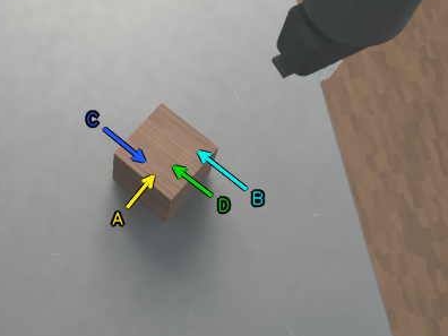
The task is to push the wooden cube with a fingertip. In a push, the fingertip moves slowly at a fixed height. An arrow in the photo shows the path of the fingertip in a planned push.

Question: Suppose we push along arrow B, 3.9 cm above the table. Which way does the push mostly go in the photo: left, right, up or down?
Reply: left

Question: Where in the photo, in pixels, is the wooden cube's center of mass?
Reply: (163, 163)

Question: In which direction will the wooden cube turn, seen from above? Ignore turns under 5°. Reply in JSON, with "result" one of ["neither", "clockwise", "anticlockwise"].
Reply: {"result": "anticlockwise"}
